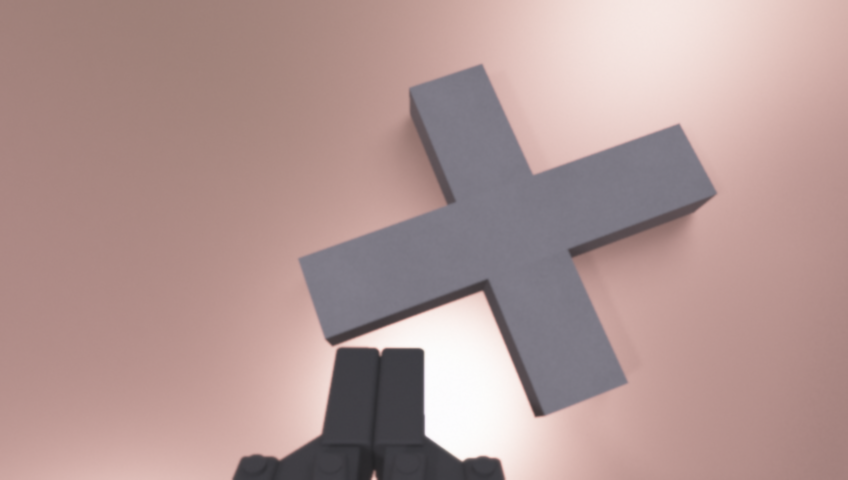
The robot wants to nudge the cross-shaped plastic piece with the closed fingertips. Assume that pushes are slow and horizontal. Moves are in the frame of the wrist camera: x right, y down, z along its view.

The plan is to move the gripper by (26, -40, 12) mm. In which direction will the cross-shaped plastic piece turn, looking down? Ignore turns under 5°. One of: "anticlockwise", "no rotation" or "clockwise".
clockwise

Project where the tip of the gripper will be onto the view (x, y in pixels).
(480, 208)

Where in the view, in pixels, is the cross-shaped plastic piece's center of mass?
(507, 234)

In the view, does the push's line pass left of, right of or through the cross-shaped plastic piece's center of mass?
Left of it
